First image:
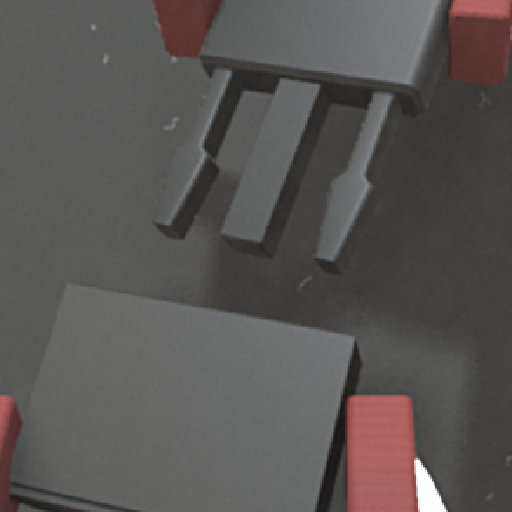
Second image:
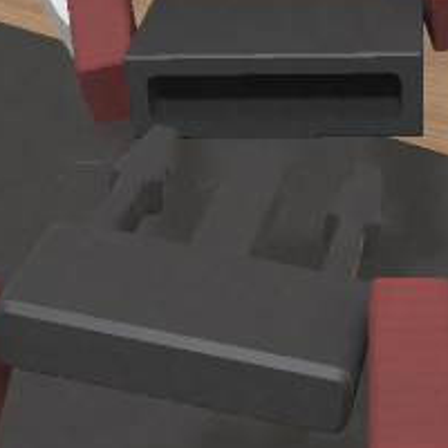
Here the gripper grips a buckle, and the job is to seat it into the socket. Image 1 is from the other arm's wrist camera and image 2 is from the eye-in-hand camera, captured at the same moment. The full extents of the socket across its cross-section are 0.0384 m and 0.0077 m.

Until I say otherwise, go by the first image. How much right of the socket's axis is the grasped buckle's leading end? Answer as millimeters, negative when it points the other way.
1.2
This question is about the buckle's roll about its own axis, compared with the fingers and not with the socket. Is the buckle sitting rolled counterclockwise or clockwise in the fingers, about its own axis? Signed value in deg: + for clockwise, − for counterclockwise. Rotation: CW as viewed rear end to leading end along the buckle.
8
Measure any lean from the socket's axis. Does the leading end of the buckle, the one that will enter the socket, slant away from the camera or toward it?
away
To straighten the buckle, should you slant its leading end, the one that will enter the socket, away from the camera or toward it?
toward
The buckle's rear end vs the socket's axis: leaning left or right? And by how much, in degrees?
Right, 6°
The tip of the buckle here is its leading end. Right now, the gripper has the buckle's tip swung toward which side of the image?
Left
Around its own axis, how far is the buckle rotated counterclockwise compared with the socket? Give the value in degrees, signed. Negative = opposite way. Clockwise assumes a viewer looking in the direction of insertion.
-10
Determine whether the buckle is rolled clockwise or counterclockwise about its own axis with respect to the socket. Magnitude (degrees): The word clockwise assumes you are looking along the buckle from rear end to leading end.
Clockwise, 10°
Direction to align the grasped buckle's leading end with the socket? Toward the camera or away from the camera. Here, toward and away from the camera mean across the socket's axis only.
Toward
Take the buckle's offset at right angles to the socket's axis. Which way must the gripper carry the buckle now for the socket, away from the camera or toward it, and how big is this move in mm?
Toward the camera, 4.0 mm.
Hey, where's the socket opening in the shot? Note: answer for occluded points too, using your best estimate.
(218, 321)
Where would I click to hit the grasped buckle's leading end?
(245, 248)
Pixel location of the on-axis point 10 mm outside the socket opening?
(234, 261)
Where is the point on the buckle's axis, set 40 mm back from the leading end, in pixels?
(326, 39)
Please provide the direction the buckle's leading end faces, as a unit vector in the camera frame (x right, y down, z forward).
[-0.32, 0.91, -0.24]
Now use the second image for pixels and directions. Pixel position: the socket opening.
(274, 97)
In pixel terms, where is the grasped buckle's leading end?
(265, 165)
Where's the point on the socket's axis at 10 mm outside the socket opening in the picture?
(267, 126)
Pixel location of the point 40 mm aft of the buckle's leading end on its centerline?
(190, 323)
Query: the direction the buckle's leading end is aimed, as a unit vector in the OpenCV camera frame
[0.14, -0.45, 0.88]
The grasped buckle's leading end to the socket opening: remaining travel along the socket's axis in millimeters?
14.0 mm
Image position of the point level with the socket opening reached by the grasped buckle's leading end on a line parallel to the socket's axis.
(275, 122)
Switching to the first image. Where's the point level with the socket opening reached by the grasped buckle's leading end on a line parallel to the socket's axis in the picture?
(224, 329)
